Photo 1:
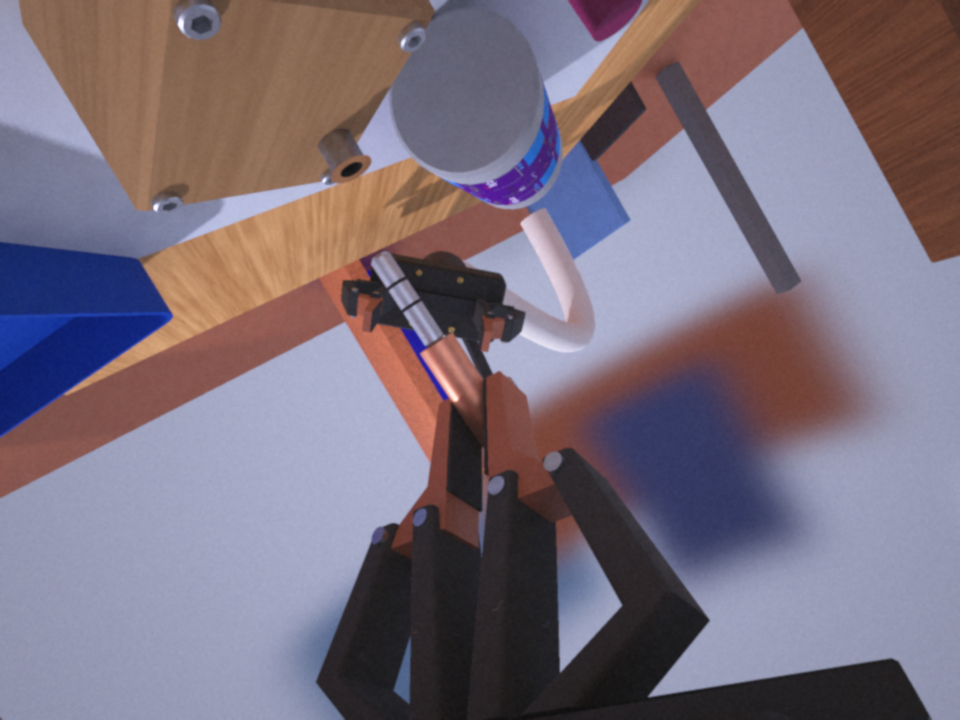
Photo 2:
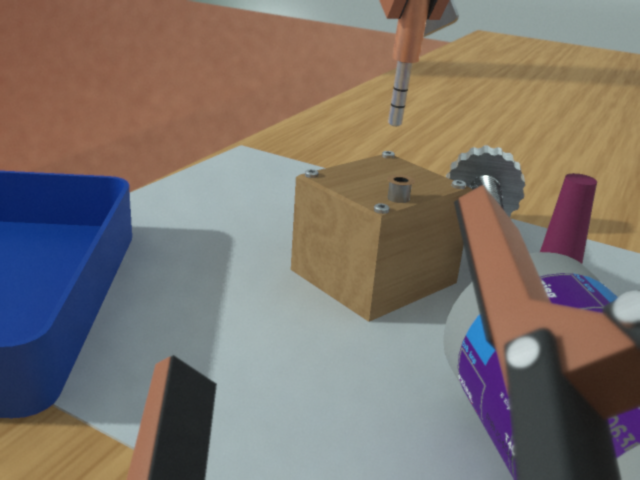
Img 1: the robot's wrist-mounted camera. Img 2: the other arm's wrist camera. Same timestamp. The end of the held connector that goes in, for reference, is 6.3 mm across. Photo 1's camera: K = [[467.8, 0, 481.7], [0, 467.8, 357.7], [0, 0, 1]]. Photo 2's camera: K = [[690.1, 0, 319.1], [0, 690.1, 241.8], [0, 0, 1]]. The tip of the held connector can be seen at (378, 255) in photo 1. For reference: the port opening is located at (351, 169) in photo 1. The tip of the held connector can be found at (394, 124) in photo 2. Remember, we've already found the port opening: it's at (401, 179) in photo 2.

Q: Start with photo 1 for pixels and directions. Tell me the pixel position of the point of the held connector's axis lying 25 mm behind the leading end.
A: (426, 328)
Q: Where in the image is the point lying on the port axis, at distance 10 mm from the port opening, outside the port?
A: (369, 199)
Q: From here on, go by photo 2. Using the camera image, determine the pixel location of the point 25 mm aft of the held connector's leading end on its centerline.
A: (403, 70)
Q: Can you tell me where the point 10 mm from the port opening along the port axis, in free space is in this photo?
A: (403, 159)
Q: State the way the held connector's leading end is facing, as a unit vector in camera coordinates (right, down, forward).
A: [-0.10, 0.84, 0.53]
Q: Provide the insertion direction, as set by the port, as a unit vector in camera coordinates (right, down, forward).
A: [-0.07, 0.89, 0.45]
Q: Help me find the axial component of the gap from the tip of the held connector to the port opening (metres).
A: 0.025
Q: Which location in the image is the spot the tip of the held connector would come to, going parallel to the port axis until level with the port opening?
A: (388, 177)
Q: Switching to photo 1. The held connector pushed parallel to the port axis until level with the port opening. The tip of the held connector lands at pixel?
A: (332, 178)
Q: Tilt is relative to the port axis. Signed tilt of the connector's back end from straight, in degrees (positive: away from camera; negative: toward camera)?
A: +5°
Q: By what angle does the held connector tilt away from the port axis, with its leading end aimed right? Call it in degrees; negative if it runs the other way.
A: -3
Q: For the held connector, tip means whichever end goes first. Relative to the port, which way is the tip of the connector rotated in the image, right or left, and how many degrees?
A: Left, 3 degrees
